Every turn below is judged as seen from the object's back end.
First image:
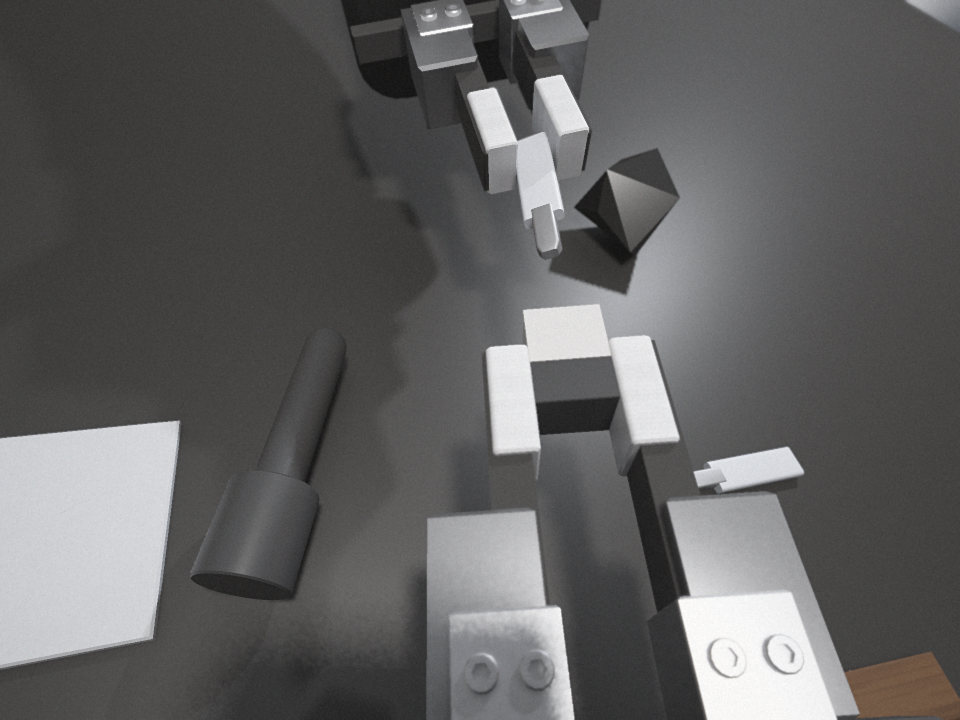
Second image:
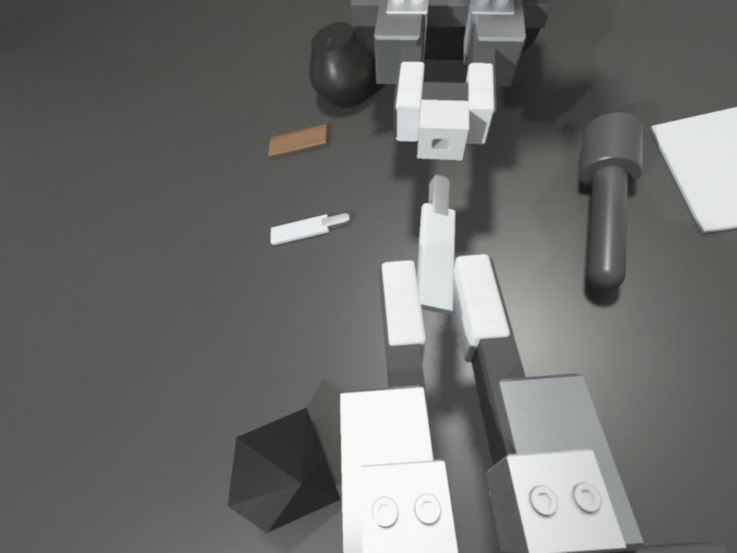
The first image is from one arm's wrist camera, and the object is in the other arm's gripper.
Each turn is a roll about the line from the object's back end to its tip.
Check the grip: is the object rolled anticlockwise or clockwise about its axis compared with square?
clockwise
